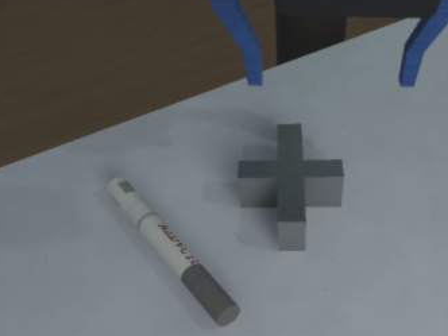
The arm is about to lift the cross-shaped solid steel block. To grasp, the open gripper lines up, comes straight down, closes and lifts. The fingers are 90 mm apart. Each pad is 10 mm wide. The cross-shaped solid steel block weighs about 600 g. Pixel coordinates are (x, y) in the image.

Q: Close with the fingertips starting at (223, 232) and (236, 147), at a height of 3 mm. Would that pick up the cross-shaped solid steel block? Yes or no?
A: No
